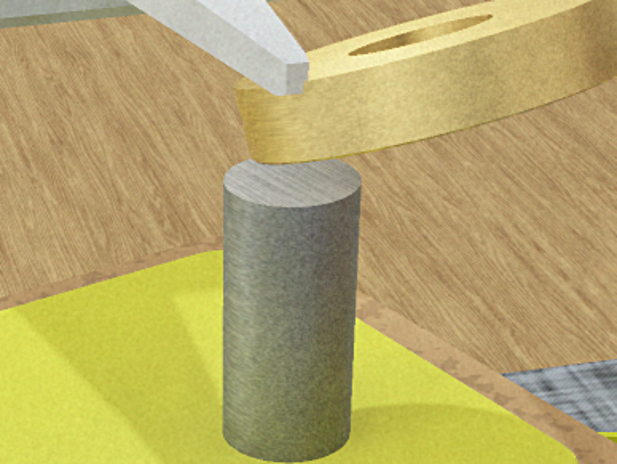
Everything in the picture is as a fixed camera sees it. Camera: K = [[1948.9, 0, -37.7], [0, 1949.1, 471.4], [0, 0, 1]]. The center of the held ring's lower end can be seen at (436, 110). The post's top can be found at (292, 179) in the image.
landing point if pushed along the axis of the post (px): (432, 172)
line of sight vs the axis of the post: 67°
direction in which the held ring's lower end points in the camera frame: [0.27, 0.93, 0.24]
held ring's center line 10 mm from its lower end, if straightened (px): (441, 40)
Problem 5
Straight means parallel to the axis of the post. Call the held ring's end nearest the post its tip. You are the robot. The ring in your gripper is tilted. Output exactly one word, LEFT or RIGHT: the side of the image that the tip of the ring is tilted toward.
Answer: RIGHT
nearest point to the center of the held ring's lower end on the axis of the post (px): (293, 117)
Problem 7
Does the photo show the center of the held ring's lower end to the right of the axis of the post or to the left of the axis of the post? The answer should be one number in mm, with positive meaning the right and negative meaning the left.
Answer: +19.3
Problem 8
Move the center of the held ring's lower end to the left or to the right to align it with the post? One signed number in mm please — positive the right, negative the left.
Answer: -19.3
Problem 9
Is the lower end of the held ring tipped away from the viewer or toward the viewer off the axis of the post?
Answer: toward
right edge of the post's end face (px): (361, 180)
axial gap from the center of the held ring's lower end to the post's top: 9.2 mm
